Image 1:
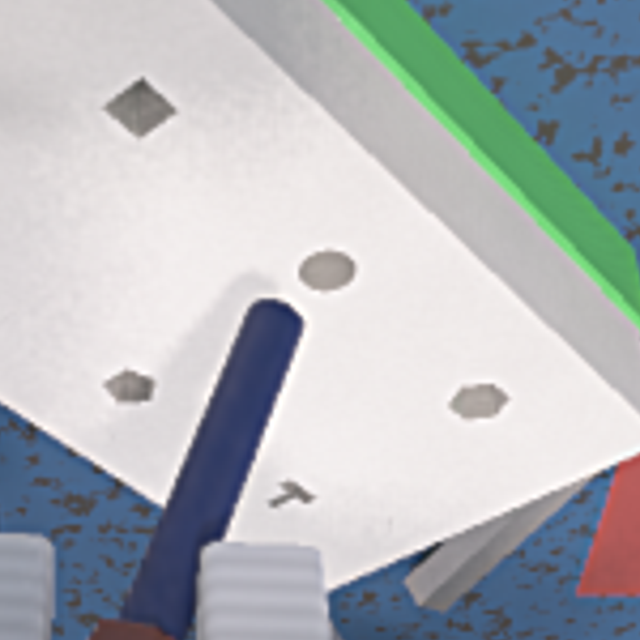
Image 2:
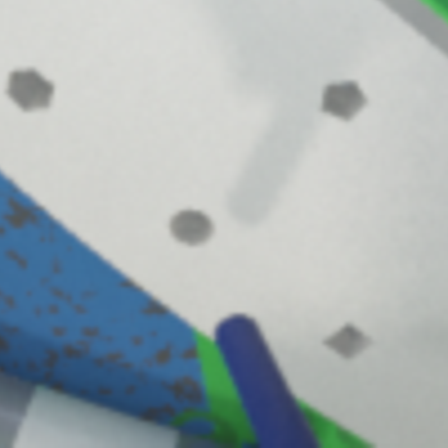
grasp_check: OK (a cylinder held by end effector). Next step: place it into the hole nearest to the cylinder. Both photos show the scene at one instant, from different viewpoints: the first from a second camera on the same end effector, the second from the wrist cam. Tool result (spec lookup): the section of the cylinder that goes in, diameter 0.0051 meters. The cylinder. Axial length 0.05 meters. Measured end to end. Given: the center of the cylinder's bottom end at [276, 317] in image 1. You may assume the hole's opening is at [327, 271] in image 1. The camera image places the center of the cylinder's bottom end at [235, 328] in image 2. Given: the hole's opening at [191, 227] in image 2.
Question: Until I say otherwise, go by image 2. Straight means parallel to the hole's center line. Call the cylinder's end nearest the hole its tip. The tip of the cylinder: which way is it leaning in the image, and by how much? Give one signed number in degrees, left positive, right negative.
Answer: 17.4°
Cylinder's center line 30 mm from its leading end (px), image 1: [163, 600]
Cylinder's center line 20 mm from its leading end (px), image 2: [284, 434]
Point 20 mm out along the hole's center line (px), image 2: [169, 317]
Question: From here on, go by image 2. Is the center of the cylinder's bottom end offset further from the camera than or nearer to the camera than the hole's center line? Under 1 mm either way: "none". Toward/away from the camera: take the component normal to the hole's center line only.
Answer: Further
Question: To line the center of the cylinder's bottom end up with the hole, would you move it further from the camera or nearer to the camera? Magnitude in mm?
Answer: Nearer, 5.5 mm
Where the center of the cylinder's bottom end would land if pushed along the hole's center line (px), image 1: [273, 215]
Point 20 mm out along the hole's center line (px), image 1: [338, 440]
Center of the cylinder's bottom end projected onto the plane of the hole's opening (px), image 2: [243, 273]
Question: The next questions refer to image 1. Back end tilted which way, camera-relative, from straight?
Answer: Toward the camera.
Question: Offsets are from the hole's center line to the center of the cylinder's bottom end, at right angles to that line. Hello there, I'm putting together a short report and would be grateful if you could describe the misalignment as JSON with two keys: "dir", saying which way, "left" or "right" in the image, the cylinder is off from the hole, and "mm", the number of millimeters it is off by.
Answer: {"dir": "left", "mm": 4.7}
